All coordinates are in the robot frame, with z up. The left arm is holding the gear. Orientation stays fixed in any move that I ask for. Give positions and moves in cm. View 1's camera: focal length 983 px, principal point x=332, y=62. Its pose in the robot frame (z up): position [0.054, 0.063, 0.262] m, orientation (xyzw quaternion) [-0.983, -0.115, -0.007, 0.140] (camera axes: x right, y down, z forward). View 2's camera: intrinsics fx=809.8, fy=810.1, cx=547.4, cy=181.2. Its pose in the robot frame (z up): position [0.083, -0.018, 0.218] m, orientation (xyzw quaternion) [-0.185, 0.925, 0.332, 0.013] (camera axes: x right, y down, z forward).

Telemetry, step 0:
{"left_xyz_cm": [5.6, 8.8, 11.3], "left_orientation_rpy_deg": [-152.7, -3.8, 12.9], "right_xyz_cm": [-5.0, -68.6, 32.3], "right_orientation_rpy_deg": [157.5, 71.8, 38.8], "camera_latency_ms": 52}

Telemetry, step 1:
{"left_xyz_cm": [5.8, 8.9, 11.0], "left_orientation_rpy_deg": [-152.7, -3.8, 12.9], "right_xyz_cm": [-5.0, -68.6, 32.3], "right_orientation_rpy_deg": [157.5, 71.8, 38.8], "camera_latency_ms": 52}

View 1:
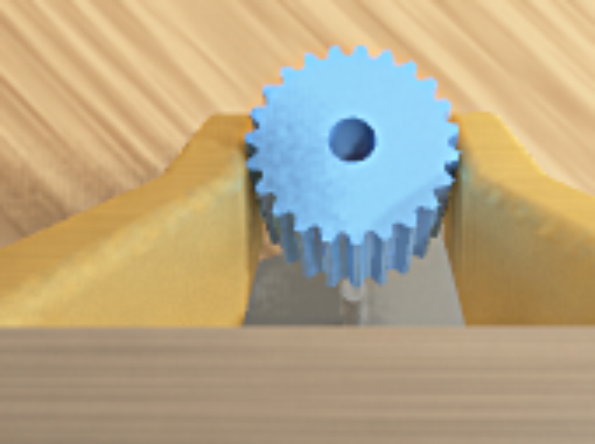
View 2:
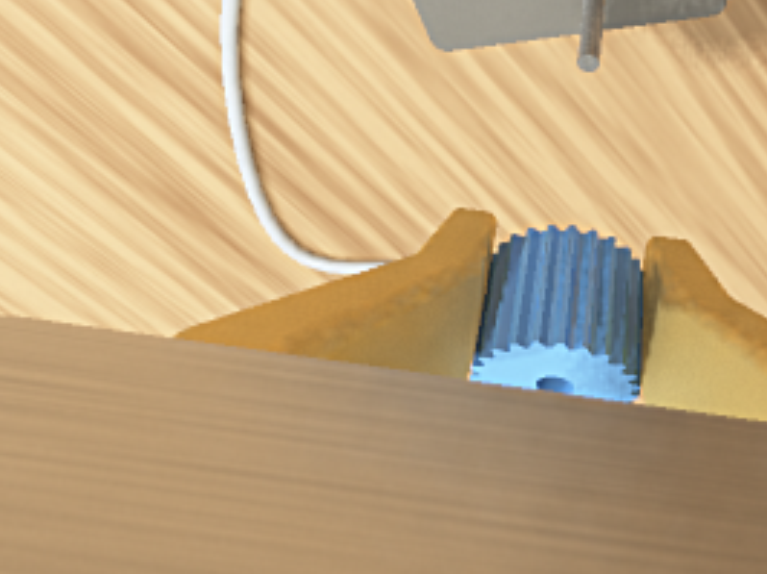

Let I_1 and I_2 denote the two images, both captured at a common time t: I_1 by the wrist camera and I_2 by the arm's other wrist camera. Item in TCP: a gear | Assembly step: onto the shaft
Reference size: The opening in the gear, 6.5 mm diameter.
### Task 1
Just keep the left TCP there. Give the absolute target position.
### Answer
[5.8, 8.9, 11.0]
